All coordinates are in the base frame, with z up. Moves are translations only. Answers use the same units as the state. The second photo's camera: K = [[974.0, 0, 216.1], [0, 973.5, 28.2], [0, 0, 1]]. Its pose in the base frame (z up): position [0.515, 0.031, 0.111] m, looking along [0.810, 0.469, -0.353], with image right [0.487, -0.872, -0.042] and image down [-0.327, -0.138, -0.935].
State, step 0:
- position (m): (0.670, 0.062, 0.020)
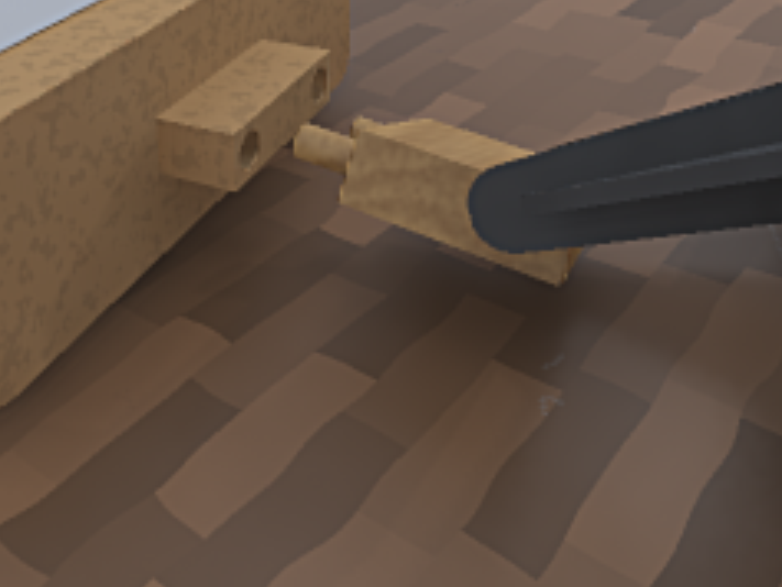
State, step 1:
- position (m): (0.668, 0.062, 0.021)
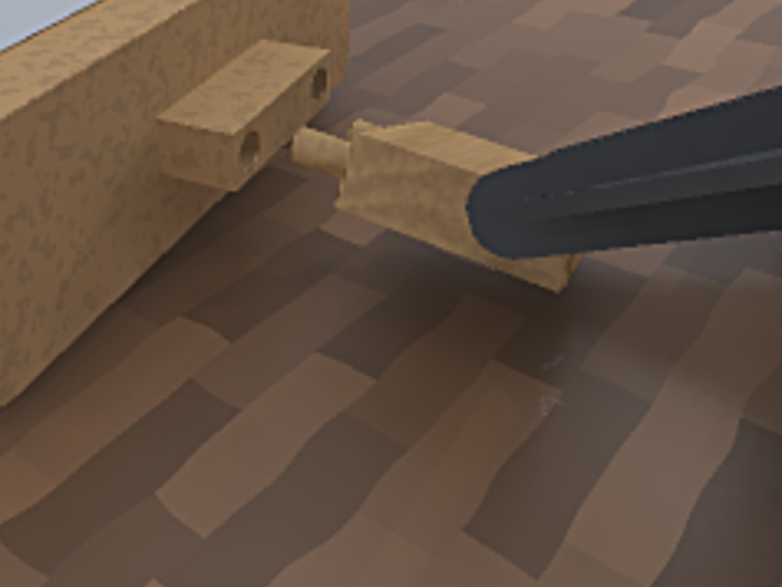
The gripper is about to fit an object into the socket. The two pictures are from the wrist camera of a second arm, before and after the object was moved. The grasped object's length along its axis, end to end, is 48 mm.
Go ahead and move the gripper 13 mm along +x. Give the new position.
(0.681, 0.062, 0.021)
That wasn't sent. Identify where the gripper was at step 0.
(0.670, 0.062, 0.020)
